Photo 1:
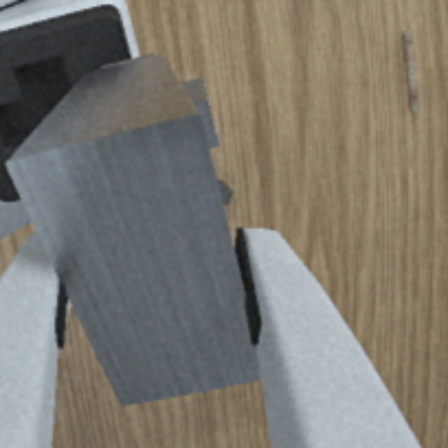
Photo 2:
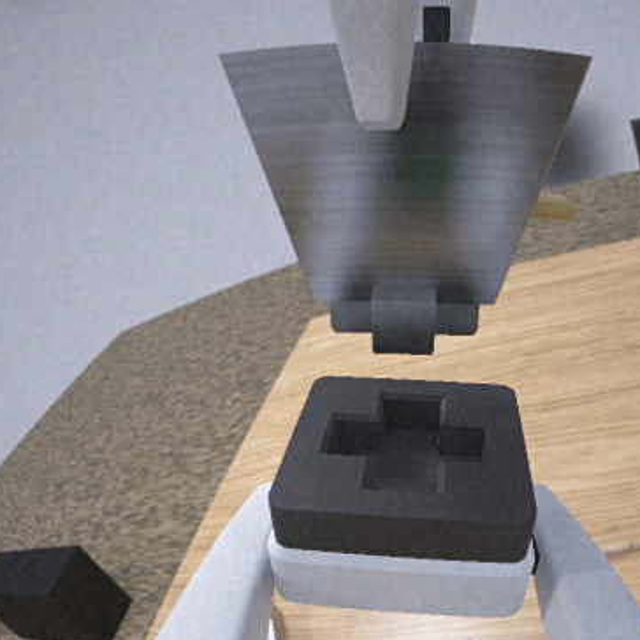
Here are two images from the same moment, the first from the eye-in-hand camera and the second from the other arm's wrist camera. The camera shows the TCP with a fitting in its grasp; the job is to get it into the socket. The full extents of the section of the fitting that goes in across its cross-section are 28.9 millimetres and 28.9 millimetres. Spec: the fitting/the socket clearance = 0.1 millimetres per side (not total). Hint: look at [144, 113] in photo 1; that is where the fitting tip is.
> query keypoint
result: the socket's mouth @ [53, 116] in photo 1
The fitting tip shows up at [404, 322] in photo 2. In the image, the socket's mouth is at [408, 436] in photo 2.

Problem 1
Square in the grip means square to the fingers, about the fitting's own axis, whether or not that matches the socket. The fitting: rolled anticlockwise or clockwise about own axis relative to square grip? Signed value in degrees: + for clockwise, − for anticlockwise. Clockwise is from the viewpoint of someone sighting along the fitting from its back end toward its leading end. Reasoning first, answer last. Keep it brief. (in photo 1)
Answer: Across its leading end, its midline runs from [86, 128] to [205, 98]
Square in the fingers, that would run from [83, 114] to [206, 113]
So it's rolled about 15° anticlockwise
Answer: -15
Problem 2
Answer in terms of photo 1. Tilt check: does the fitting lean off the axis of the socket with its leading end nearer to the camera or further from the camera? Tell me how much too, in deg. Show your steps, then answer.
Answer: Leading end at [144, 113]
50 mm back along its center line: [152, 266]
If it were straight, that would be at [168, 263]
The difference has a component of 1.7 px further from the camera
At about 4.54 px/mm, that's 1.7 / 4.54 = 0.4 mm
Its back end leans asin(0.4 / 50) = 0° that way
Answer: 0°
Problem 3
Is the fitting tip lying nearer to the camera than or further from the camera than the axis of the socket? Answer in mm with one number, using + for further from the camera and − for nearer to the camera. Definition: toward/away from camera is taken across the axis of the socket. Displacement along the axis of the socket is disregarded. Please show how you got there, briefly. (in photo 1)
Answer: Photo 1: leading end at [144, 113], socket at [53, 116]
Photo 2: leading end at [404, 322], socket at [408, 436]
Let g be the gap along the axis, d the offset away from photo 1's camera, and s the offset to the right in photo 1
s ≈ 21.2 mm
In photo 1 it looks -2.2 mm out along the axis: 0.49 g + 0.86 d - 0.11 s = -2.2
In photo 2 it looks 23.5 mm out along the axis: 0.82 g - 0.15 d + 0.55 s = 23.5
Solving: g = 13.1 mm, d = -7.3 mm
Answer: -7.3
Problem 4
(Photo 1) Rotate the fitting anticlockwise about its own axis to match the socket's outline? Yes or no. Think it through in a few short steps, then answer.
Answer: Across its leading end, its midline runs from [86, 128] to [205, 98]
Matched to the socket, that would run from [85, 126] to [205, 100]
So it's rolled about 2° anticlockwise
Answer: no
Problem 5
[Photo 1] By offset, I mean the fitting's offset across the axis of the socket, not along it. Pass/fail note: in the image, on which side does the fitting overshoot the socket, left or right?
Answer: Right
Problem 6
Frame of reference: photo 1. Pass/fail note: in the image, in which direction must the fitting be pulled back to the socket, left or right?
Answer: Left
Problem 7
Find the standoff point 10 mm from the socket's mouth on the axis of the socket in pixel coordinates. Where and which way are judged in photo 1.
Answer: [52, 138]
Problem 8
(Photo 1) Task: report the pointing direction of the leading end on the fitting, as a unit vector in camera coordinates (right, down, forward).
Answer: [-0.01, -0.58, 0.81]
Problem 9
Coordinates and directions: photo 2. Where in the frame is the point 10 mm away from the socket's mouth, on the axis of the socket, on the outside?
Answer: [410, 389]
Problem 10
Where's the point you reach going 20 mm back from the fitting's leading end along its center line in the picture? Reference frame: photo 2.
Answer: [405, 229]
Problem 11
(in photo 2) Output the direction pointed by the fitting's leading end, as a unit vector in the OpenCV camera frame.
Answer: [0.01, 0.78, 0.62]
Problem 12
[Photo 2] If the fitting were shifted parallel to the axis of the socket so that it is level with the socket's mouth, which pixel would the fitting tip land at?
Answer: [403, 377]
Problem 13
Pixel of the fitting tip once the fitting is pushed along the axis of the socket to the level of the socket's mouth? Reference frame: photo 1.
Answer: [140, 86]
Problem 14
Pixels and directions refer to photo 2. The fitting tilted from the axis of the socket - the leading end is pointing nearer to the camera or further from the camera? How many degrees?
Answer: 3° further
